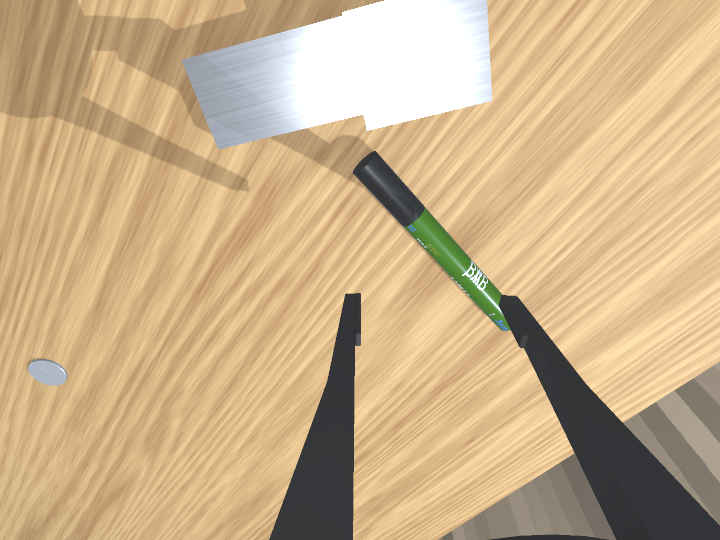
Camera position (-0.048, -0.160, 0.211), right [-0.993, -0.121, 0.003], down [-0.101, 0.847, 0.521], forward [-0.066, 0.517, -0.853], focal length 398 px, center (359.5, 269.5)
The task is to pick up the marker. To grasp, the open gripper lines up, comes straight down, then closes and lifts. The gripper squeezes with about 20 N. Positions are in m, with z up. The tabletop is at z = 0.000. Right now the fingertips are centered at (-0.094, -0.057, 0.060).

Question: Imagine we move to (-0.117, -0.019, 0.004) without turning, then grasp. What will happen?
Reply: A finger hits the marker on the way in.

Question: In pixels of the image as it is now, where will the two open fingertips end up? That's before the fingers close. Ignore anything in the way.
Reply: (387, 298) and (489, 300)

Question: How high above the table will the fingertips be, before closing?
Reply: 0.004 m
